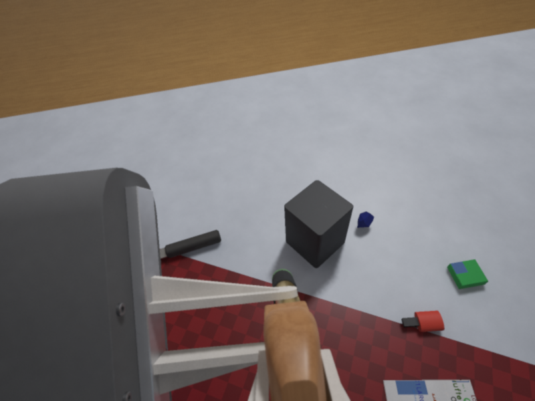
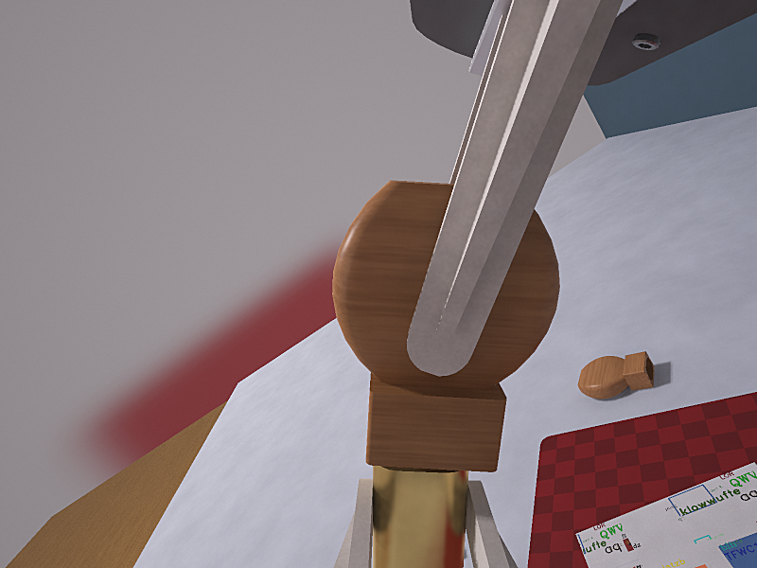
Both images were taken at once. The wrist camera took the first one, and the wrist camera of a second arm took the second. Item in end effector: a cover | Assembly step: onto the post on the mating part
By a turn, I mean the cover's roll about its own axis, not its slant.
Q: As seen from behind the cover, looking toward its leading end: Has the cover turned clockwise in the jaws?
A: No
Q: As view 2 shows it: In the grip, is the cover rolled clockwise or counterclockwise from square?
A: Counterclockwise
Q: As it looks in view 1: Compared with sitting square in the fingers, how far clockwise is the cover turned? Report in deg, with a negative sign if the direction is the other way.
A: -5.5
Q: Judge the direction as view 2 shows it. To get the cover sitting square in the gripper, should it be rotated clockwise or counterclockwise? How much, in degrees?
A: Clockwise, 5.5 deg
